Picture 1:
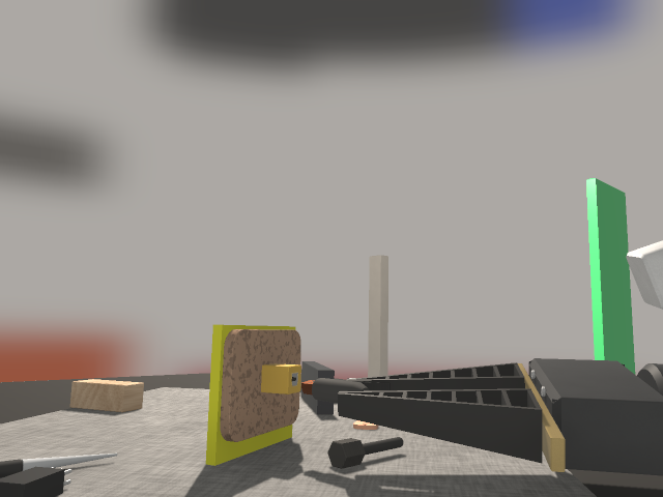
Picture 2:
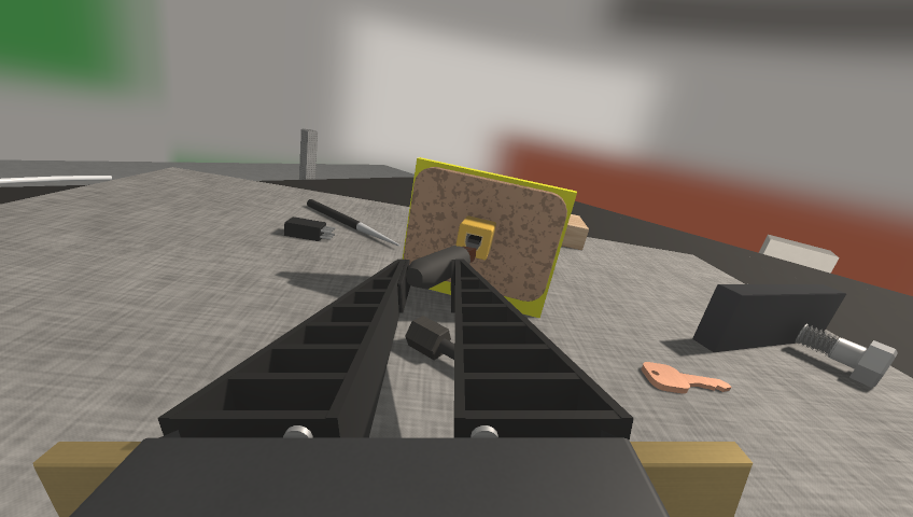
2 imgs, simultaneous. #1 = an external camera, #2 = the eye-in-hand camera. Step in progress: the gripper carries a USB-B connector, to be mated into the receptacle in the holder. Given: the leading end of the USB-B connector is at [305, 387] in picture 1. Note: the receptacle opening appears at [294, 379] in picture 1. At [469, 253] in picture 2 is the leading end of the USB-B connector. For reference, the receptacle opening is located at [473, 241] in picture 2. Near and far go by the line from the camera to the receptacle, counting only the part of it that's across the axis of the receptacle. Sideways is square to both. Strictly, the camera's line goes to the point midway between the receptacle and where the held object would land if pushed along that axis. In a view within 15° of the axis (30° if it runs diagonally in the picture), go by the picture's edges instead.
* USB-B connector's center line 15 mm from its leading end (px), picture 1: [322, 389]
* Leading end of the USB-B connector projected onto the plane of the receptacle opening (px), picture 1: [294, 386]
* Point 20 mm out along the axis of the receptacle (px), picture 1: [322, 381]

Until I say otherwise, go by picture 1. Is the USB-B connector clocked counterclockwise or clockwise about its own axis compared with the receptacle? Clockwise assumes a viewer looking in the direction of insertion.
Counterclockwise

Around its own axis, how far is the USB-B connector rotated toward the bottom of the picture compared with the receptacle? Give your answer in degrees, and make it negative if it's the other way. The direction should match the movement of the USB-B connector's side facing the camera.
11
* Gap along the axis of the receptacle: 8.1 mm
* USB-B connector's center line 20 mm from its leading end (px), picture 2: [450, 262]
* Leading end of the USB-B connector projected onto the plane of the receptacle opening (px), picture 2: [472, 249]

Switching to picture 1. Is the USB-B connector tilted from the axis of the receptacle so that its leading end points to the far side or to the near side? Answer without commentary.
Far side

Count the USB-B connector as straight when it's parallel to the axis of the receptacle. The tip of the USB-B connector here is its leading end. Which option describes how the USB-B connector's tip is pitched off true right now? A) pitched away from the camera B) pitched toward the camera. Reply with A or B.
A

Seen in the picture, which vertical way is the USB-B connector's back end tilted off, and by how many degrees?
Down, 2°

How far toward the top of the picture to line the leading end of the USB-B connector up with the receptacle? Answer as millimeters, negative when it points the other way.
4.3

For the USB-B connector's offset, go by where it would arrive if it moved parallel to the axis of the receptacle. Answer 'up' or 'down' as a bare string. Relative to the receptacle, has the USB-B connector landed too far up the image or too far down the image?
down
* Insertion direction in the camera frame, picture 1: [-0.91, 0.04, 0.41]
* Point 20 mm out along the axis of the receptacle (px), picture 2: [466, 252]
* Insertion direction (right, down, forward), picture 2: [0.21, -0.31, 0.93]

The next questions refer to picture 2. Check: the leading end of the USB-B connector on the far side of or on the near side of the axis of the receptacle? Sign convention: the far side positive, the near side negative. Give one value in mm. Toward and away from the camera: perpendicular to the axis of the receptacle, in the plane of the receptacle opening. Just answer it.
4.1

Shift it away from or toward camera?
Toward
